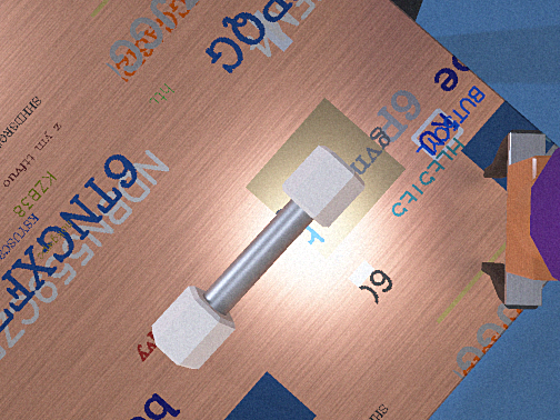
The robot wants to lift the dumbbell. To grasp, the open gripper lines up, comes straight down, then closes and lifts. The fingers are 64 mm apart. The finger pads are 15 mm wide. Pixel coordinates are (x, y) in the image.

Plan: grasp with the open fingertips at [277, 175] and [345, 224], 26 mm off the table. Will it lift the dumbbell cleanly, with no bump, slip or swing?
No.
